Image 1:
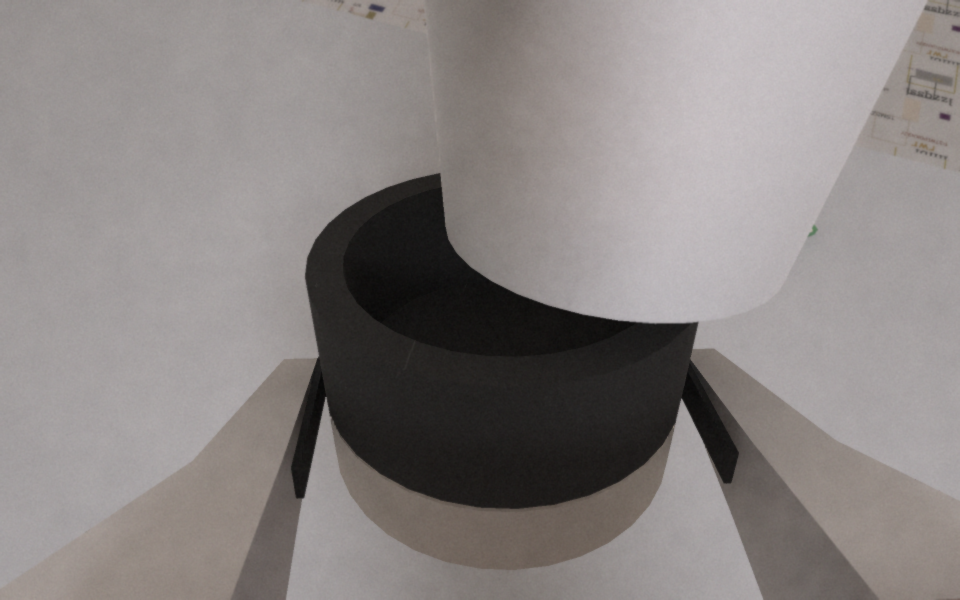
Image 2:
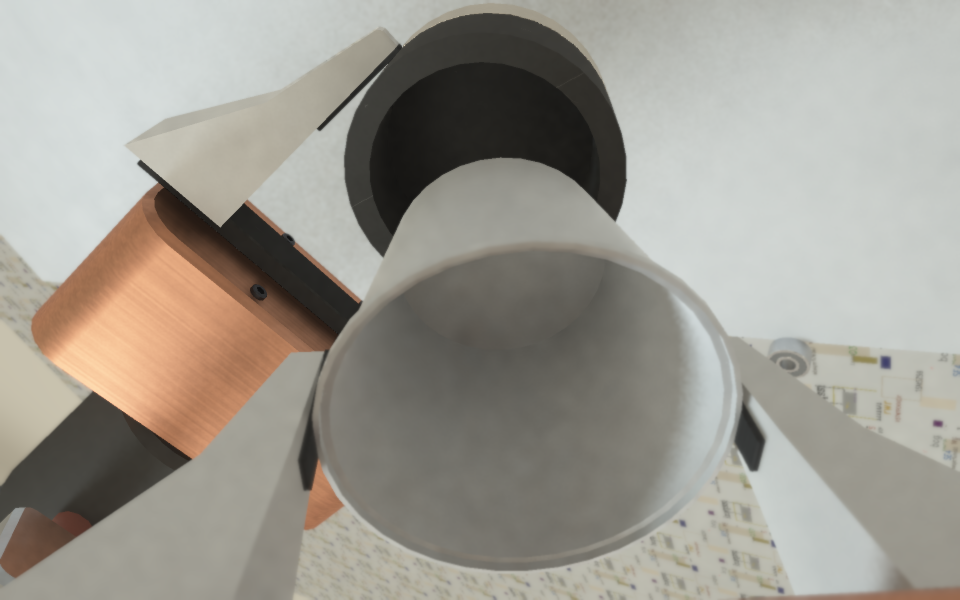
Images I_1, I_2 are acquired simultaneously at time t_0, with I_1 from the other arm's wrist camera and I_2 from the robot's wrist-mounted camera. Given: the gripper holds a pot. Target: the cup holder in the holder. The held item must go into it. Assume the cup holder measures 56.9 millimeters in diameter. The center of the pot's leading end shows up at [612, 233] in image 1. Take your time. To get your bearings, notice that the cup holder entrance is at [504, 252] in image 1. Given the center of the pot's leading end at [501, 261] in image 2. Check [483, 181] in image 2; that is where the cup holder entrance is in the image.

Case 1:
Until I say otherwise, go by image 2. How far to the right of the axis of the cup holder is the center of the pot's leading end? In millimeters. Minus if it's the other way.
+6.7
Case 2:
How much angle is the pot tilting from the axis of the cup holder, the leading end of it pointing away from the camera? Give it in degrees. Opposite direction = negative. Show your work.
If it were straight, the pot would be seen about 28° from end-on
It's seen about 28° from end-on
Its back end leans 28 - 28 = 0°
=> 0
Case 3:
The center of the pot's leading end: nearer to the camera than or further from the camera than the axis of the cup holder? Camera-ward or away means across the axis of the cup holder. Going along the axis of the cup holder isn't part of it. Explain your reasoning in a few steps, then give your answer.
Image 2: leading end at [501, 261], cup holder at [483, 181]
Image 1: leading end at [612, 233], cup holder at [504, 252]
Let g be the gap along the axis, d the offset away from image 2's camera, and s the offset to the right in image 2
s ≈ 6.7 mm
In image 2 it looks 18.9 mm out along the axis: 0.37 g + 0.93 d - 0.05 s = 18.9
In image 1 it looks 3.4 mm out along the axis: 0.85 g - 0.36 d + 0.39 s = 3.4
Solving: g = 8.3 mm, d = 17.4 mm
=> further
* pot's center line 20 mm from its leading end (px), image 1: [633, 110]
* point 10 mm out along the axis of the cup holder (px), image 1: [505, 202]
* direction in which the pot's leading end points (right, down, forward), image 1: [-0.07, 0.86, 0.51]
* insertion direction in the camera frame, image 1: [0.00, 0.81, 0.59]
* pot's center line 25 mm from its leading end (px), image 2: [509, 314]
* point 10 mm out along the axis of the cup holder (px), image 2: [481, 196]
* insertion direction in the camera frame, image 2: [0.07, -0.51, 0.86]
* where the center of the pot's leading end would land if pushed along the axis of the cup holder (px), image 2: [502, 247]
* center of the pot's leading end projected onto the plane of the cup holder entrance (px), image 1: [606, 275]
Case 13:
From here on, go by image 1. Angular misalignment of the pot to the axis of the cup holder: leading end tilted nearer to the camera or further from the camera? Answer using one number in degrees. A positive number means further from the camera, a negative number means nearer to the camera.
-6
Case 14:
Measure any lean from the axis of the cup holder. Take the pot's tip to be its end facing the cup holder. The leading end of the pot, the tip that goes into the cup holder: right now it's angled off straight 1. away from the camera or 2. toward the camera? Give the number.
2
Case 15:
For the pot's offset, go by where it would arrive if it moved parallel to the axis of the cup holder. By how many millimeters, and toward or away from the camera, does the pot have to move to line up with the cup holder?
5.3 mm away from the camera.
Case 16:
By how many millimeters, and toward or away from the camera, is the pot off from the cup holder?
5.3 mm toward the camera.
